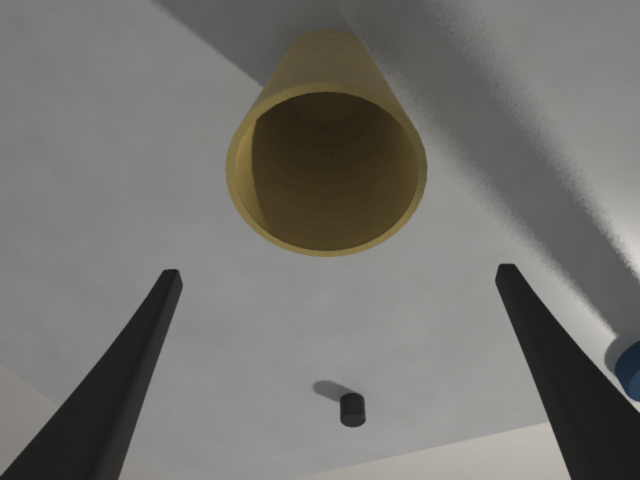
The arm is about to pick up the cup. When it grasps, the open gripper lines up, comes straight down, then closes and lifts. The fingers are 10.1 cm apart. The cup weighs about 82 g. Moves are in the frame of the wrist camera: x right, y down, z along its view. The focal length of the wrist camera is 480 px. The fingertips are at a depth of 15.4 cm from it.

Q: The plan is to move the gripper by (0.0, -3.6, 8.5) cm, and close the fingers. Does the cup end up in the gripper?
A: No.

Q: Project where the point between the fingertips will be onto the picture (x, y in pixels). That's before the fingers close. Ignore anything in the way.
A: (332, 191)

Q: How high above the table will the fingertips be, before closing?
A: 7.7 cm
